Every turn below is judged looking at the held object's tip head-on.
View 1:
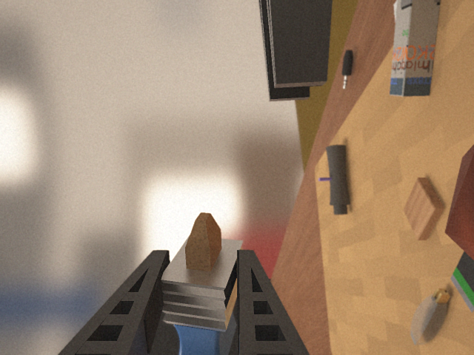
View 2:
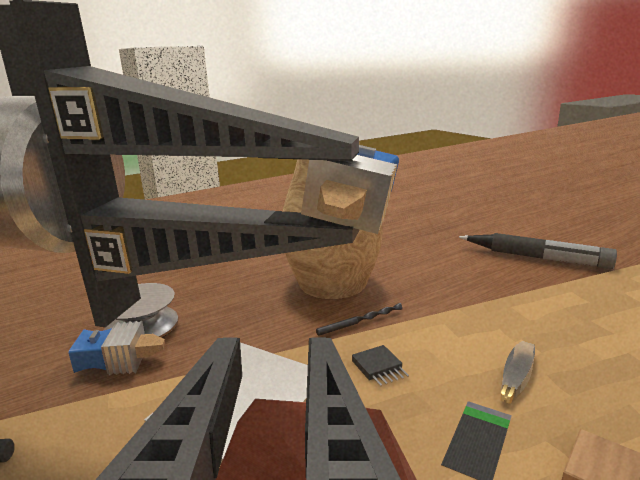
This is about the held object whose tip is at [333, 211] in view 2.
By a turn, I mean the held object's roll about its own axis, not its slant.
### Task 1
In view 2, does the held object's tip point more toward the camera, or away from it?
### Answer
Toward
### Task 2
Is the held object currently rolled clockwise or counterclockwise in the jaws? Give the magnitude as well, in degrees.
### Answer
Clockwise, 12°
